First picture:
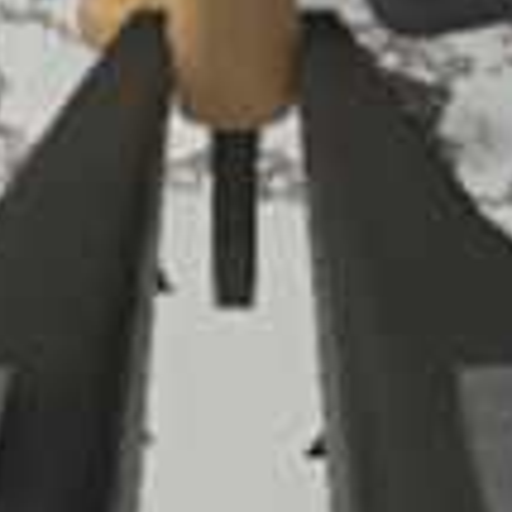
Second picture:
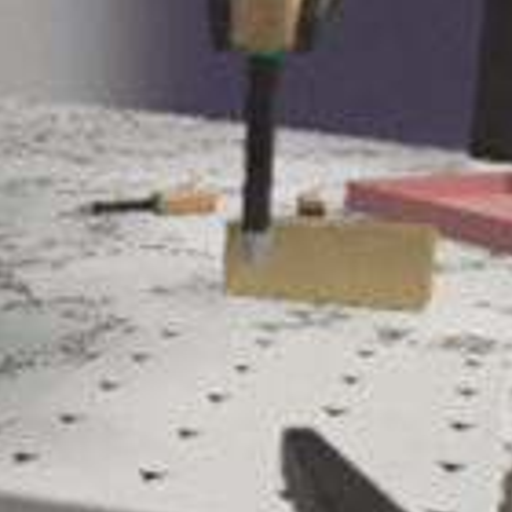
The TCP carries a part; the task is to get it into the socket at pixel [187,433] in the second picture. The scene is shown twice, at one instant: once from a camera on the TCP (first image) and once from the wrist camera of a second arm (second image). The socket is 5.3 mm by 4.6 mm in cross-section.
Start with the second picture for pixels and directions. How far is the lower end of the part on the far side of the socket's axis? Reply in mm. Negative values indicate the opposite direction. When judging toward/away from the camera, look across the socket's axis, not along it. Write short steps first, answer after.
The second picture: leading end at [254, 262], socket at [187, 433]
The first picture: leading end at [234, 301], socket at [325, 447]
Let g be the gap along the axis, d the offset away from the second picture's camera, and s the offset to the right in the second picture
s ≈ 11.7 mm
In the second picture it looks 31.9 mm out along the axis: 0.94 g + 0.35 d - 0.01 s = 31.9
In the first picture it looks 15.1 mm out along the axis: 0.44 g - 0.86 d - 0.26 s = 15.1
Solving: g = 35.2 mm, d = -3.1 mm
Final answer: -3.1
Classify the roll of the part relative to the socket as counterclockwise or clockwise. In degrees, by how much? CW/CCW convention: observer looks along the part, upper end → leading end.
Can't tell exactly from this view: probably between 23° clockwise and 10° counterclockwise. A closer look or another angle would help.
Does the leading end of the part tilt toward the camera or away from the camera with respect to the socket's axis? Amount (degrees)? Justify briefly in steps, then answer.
If it were straight, the part would be seen about 78° from end-on
It's seen about 77° from end-on
Its upper end leans 78 - 77 = 1° toward the camera, so its leading end points away from the camera
Final answer: 1° away
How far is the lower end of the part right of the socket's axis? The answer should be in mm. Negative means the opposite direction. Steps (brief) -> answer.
Leading end at [254, 262], socket at [187, 433]
Gap along the axis ≈ 35.3 mm
Pushed straight in, it lands at [246, 441]
Its miss has a component of 59.8 px right
Scale that way ≈ 5.12 px/mm
Offset = 59.8 / 5.12 = 11.7 mm
Final answer: 11.7
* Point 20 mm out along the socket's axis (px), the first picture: [334, 376]
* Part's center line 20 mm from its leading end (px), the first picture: [234, 197]
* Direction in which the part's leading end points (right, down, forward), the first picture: [0.00, 0.71, 0.71]
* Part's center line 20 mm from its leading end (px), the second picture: [259, 153]
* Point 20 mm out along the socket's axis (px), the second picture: [189, 336]
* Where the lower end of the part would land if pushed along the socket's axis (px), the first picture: [232, 439]
